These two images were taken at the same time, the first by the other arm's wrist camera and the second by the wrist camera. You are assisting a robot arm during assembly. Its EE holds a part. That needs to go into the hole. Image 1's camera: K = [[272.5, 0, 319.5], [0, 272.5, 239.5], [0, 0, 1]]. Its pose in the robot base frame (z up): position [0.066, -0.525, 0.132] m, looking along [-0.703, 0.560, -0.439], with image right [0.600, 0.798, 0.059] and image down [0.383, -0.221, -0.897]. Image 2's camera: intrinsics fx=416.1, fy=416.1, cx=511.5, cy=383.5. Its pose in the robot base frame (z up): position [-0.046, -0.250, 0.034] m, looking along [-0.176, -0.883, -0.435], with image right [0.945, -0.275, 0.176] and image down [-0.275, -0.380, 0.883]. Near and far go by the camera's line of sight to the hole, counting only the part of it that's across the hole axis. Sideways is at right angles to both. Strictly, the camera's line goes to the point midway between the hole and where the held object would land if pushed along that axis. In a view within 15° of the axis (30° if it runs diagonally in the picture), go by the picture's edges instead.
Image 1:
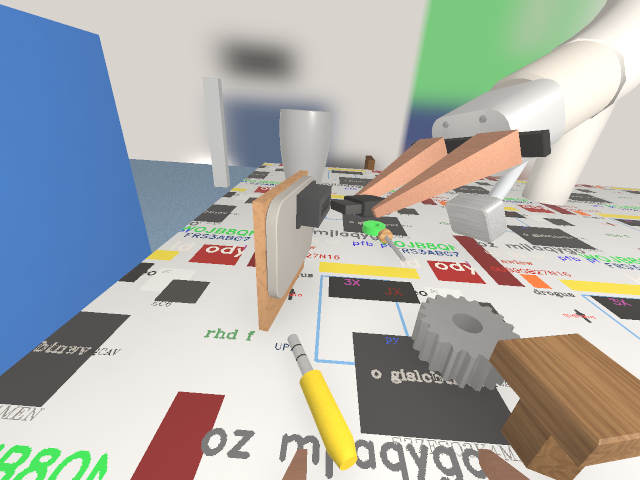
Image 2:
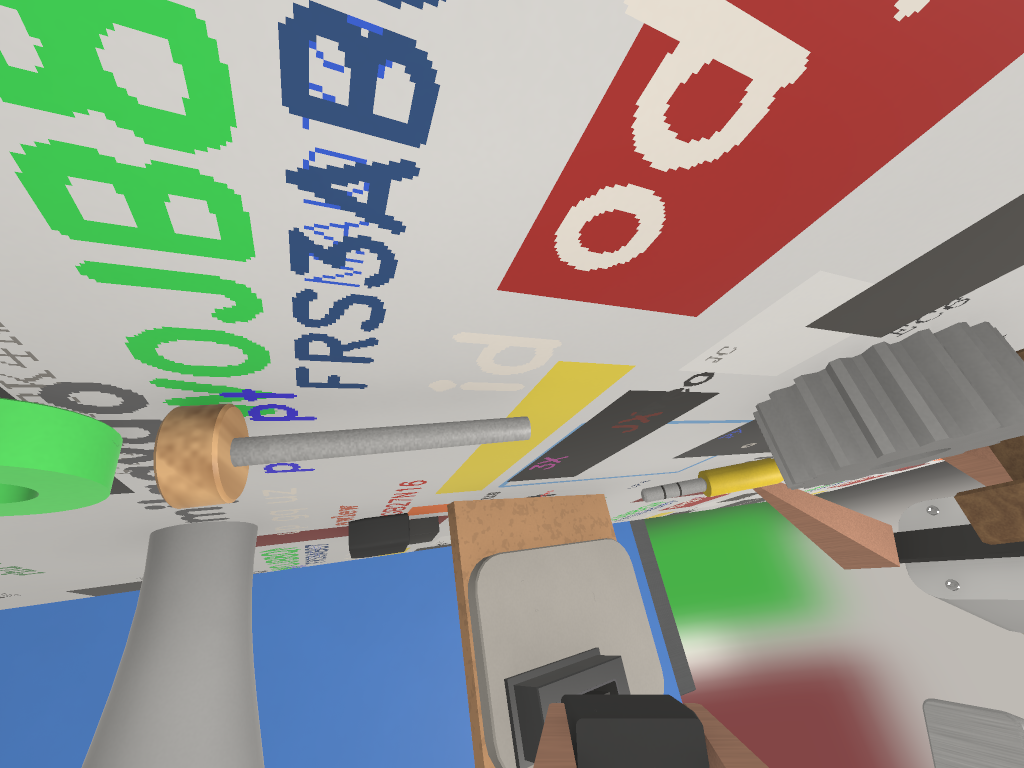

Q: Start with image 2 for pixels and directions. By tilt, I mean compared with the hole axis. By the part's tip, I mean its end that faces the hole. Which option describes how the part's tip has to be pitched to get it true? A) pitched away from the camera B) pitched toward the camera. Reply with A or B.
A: B
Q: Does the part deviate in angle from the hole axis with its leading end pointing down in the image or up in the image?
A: Up
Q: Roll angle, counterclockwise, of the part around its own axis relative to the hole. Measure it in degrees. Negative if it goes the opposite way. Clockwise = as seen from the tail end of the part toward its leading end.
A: -10
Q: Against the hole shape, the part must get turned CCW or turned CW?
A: CCW
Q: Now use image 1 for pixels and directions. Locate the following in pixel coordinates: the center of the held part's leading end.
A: (337, 207)
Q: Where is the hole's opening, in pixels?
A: (325, 205)
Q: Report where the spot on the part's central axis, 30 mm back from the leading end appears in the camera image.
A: (375, 204)
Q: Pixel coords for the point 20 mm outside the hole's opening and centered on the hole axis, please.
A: (354, 209)
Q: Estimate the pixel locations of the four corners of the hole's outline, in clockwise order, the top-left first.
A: (329, 195), (329, 204), (321, 216), (321, 206)
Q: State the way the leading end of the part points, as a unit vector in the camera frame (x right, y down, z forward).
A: [-0.94, 0.11, -0.33]
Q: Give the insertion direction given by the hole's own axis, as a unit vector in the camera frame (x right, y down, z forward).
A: [-0.97, -0.15, 0.18]
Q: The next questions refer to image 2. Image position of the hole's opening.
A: (590, 705)
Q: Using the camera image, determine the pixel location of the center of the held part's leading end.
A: (609, 707)
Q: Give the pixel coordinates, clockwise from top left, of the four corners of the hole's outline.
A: (556, 705), (615, 680), (621, 705), (561, 734)
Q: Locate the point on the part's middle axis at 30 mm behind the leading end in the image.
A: (637, 741)
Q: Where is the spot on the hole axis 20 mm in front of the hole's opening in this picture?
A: (638, 711)
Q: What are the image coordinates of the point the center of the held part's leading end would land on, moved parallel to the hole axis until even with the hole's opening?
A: (590, 704)
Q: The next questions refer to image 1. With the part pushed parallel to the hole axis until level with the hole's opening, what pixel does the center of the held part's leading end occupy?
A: (325, 205)
